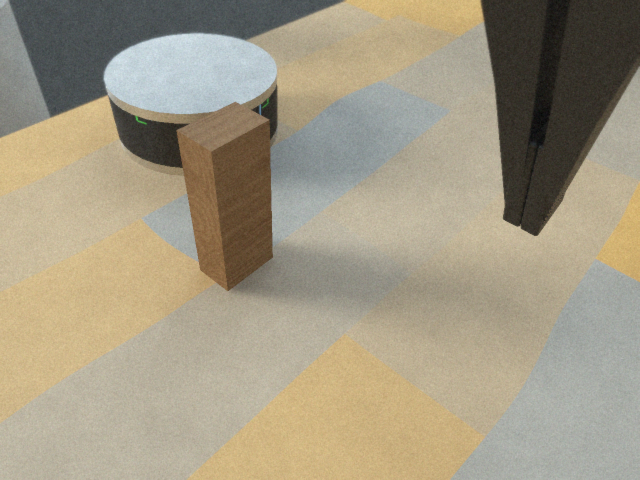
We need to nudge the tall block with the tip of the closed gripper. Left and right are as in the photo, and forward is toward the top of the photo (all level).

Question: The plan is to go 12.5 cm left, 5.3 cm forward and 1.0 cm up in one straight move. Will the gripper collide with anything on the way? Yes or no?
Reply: Yes
